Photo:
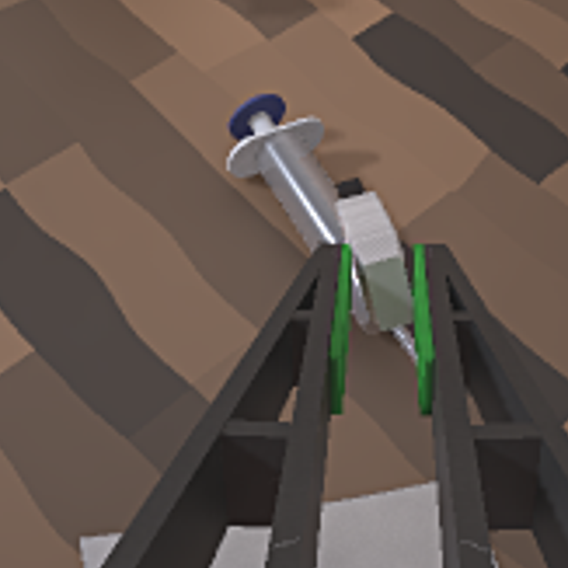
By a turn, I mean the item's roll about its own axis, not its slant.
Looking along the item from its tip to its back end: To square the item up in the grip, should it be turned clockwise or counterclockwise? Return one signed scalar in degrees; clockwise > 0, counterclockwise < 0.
-13.9
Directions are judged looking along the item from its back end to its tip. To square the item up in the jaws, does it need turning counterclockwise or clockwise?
clockwise
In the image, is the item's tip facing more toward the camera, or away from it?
away
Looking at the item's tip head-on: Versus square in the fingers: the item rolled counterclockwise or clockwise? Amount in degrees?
13.9° clockwise
